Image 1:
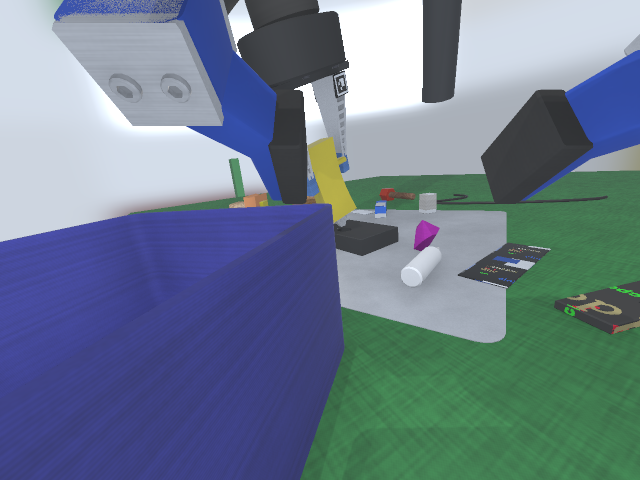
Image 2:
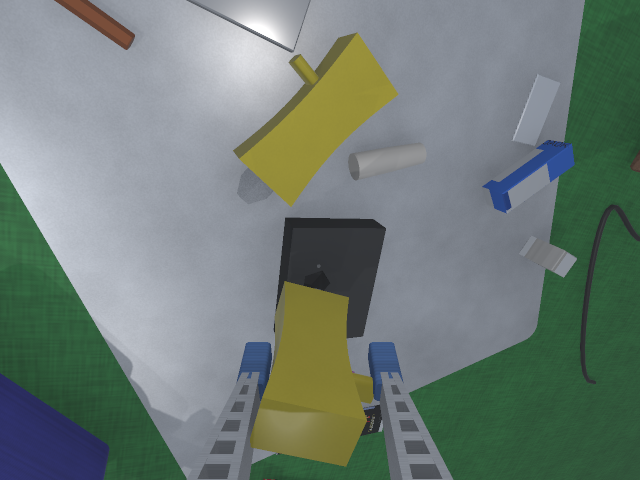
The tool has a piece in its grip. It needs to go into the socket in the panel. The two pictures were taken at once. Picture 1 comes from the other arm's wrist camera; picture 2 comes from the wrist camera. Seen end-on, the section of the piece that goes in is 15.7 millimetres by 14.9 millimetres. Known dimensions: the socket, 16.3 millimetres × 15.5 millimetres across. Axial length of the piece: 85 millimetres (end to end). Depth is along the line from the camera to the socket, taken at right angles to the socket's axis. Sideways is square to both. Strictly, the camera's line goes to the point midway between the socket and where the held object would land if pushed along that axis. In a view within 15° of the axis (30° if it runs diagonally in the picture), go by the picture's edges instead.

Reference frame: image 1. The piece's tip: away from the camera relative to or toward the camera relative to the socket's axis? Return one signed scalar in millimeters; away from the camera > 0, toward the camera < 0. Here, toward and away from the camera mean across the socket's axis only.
-4
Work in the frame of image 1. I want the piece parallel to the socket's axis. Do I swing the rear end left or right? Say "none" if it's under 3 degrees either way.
Right
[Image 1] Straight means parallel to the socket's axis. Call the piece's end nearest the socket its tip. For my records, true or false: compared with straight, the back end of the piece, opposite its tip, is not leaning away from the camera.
True
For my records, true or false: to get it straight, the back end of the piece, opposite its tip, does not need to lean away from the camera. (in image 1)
False
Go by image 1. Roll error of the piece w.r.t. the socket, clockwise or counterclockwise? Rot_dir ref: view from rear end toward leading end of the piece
Clockwise
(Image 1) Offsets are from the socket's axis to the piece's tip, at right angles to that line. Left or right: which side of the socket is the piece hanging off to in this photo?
left
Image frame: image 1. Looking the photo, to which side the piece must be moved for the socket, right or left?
Right
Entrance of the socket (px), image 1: [344, 229]
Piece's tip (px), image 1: [342, 225]
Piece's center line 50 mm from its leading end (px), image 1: [325, 180]
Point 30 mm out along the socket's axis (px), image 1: [342, 201]
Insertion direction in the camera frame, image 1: [0.10, 0.96, 0.28]
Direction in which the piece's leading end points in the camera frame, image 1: [0.36, 0.81, 0.46]
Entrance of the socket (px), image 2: [315, 283]
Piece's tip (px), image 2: [311, 293]
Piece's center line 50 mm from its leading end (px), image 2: [309, 357]
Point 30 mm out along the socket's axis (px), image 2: [336, 314]
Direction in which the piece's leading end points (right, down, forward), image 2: [0.00, -0.37, 0.93]
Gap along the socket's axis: 6 mm
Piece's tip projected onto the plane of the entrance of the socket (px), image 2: [308, 287]
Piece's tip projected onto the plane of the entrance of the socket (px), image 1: [343, 230]
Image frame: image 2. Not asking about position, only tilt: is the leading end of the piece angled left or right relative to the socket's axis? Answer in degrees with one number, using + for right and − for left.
16
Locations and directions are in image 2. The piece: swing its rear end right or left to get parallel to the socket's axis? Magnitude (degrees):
Right, 16 degrees
